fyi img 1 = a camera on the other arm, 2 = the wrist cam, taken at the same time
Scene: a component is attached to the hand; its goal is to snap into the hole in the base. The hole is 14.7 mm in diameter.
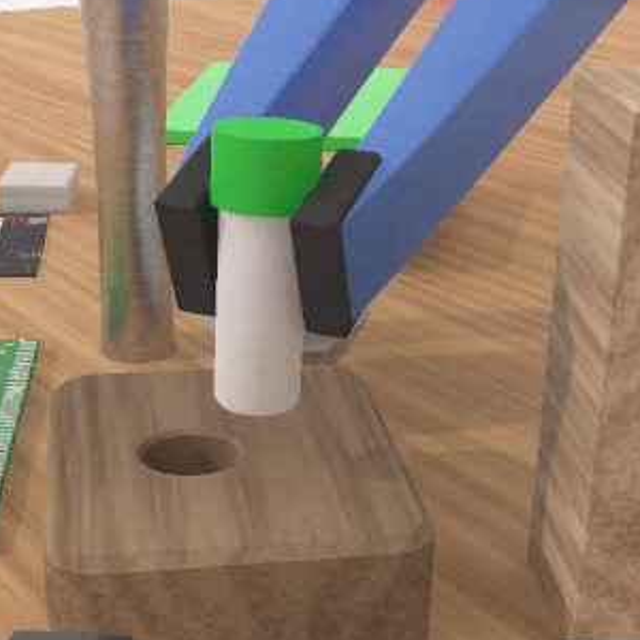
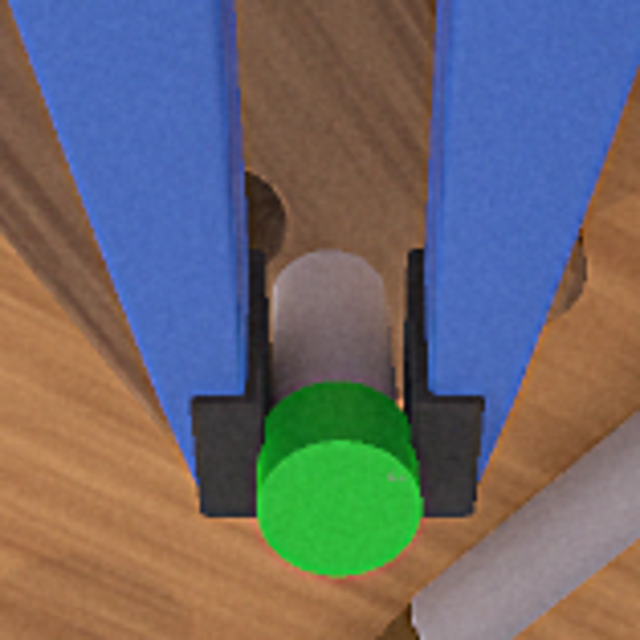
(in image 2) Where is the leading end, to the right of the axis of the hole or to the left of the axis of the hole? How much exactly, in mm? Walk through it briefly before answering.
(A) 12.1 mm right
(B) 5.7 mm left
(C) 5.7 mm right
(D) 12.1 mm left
Leading end at [328, 297], hole at [219, 227]
Gap along the axis ≈ 11.4 mm
Pushed straight in, it lands at [329, 243]
Its miss has a component of 109.8 px to the right
Scale that way ≈ 9.11 px/mm
Offset = 109.8 / 9.11 = 12.1 mm
Answer: A
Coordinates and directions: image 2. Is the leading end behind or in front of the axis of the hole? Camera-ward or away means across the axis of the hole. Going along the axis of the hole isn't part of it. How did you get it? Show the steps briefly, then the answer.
Image 2: leading end at [328, 297], hole at [219, 227]
Image 1: leading end at [256, 400], hole at [190, 451]
Let g be the gap along the axis, d the offset away from image 2's camera, and s the offset to the right in image 2
s ≈ 12.1 mm
In image 2 it looks 6.2 mm out along the axis: 0.49 g + 0.87 d - 0.05 s = 6.2
In image 1 it looks 7.0 mm out along the axis: 0.9 g - 0.38 d - 0.23 s = 7.0
Solving: g = 11.4 mm, d = 1.4 mm
Answer: behind
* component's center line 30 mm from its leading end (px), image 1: [265, 195]
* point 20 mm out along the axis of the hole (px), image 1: [187, 327]
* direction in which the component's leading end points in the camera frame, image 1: [-0.06, 0.91, 0.40]
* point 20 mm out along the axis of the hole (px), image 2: [210, 324]
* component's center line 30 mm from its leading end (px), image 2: [336, 454]
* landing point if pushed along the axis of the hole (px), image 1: [256, 471]
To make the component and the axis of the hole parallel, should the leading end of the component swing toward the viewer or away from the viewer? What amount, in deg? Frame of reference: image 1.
away, 1°
